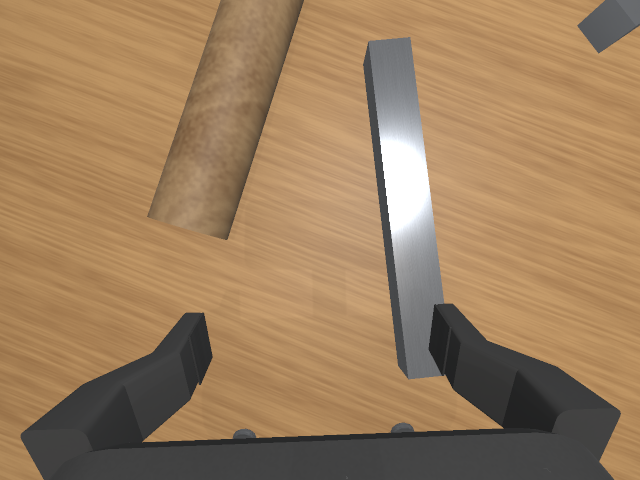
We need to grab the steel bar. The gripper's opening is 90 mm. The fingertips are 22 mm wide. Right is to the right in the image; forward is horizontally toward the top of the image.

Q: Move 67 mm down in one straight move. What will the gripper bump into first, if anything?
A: The steel bar
